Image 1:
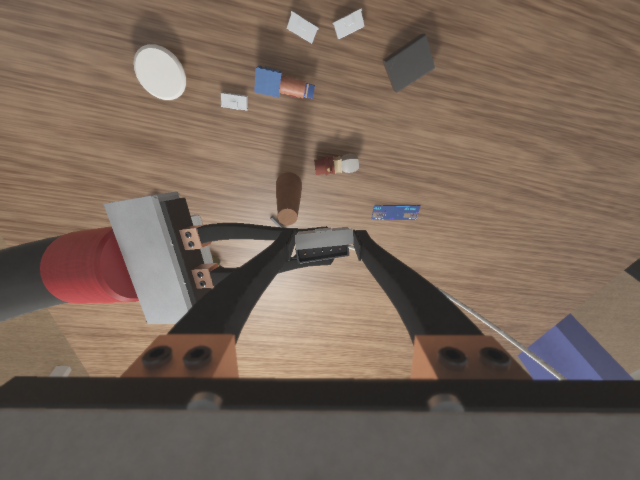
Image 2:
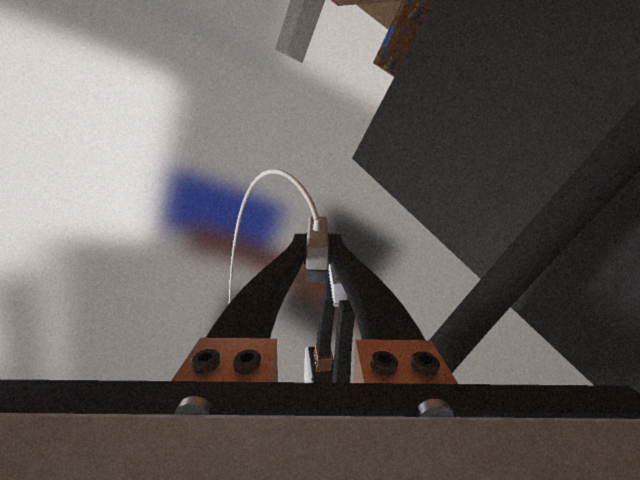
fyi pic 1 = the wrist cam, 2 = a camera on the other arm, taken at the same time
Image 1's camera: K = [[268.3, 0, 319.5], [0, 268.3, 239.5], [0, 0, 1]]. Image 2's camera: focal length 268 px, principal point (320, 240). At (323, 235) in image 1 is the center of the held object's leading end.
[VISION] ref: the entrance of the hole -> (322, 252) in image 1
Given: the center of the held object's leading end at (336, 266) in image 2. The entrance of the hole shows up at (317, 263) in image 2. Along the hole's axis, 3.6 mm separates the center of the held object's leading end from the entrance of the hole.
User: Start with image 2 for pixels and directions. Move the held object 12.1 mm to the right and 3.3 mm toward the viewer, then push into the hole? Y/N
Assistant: No. That move goes the wrong way. Swing the held object's rear end 6 degrees to the left and 2 degrees toward the viewer, pivoting on its leading end. Twist it 4 degrees anticlockwise, as seen from its rear end. Shift the held object 12.1 mm to the left and 3.3 mm toward the viewer. Then slide it straight in.
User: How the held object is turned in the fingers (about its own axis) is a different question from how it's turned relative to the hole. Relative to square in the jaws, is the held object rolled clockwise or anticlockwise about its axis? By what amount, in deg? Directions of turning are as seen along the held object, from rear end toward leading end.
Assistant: anticlockwise, 6 degrees
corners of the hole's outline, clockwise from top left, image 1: (296, 249), (346, 242), (347, 254), (299, 262)
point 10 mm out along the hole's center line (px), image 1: (322, 256)
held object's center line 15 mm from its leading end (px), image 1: (324, 239)
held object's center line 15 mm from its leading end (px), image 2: (337, 284)
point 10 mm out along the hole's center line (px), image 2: (317, 277)
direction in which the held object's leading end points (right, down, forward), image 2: [-0.08, -0.85, -0.52]
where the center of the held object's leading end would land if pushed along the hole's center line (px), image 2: (337, 261)
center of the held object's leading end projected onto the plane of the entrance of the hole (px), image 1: (323, 234)
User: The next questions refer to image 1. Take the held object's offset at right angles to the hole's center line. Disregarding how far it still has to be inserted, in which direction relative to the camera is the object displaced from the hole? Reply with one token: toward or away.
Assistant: toward
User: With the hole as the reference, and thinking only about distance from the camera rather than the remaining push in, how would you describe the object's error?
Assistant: Closer to the camera than the target
